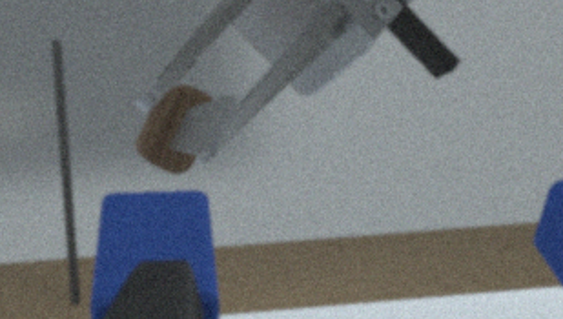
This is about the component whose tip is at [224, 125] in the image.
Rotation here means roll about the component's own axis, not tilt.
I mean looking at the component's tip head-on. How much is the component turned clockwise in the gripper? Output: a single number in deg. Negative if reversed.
-17
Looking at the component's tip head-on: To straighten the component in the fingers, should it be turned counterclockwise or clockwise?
clockwise
